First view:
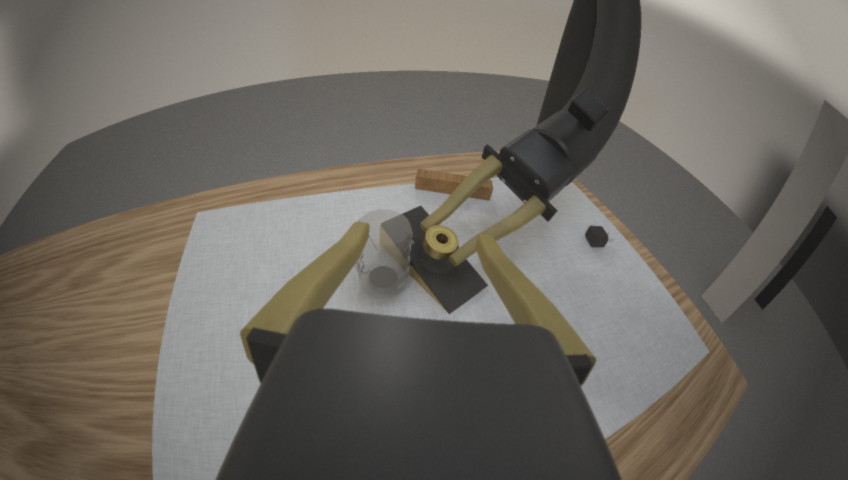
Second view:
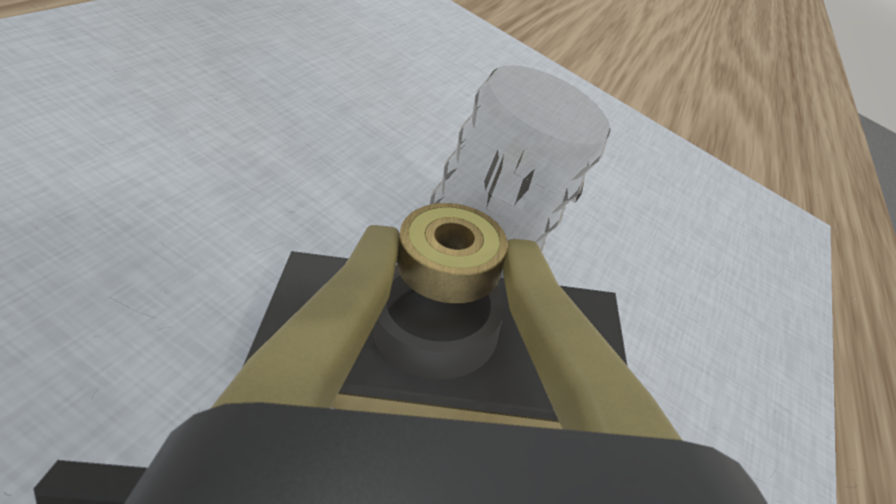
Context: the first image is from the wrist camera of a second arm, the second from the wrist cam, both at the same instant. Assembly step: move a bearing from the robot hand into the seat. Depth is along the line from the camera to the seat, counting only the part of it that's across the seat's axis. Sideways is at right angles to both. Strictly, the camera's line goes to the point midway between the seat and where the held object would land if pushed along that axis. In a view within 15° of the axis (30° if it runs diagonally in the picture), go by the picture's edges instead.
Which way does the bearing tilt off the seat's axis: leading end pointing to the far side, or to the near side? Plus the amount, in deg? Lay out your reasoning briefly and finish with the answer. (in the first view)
If it were straight, the bearing would be seen about 38° from end-on
It's seen about 39° from end-on
Its tail end leans 39 - 38 = 1° to the far side, so its leading end points to the near side
Answer: near side, 1°
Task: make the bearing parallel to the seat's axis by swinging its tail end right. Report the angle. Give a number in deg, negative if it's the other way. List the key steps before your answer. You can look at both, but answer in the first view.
Leading end at (438, 245)
10 mm back along its center line: (441, 239)
If it were straight, that would be at (442, 239)
The difference has a component of 0.4 px left
At about 1.12 px/mm, that's 0.4 / 1.12 = 0.4 mm
Its tail end leans asin(0.4 / 10) = 2° that way, so its leading end points right
Answer: +2
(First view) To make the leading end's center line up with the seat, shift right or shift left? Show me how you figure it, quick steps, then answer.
Leading end at (438, 245), seat at (441, 249)
Gap along the axis ≈ 9.5 mm
Pushed straight in, it lands at (435, 250)
Its miss has a component of 4.2 px left
Scale that way ≈ 1.06 px/mm
Offset = 4.2 / 1.06 = 4.0 mm
Answer: right
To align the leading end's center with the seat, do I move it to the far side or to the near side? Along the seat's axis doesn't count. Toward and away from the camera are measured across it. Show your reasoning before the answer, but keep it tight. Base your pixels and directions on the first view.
The first view: leading end at (438, 245), seat at (441, 249)
The second view: leading end at (448, 264), seat at (438, 300)
Let g be the gap along the axis, d the offset away from the first view's camera, and s the offset to the right in the first view
s ≈ -4.0 mm
In the first view it looks 2.0 mm out along the axis: 0.6 g + 0.8 d + 0.01 s = 2.0
In the second view it looks 10.9 mm out along the axis: 0.7 g - 0.65 d - 0.3 s = 10.9
Solving: g = 9.6 mm, d = -4.6 mm
Answer: far side
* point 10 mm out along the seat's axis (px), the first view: (444, 243)
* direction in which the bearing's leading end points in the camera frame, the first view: [-0.23, 0.59, 0.78]
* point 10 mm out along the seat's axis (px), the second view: (441, 276)
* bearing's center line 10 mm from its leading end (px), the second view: (453, 239)
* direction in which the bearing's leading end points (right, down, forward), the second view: [-0.14, 0.74, 0.66]
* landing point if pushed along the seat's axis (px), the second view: (445, 287)
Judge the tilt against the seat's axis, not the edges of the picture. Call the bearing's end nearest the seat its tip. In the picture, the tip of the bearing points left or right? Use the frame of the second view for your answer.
left
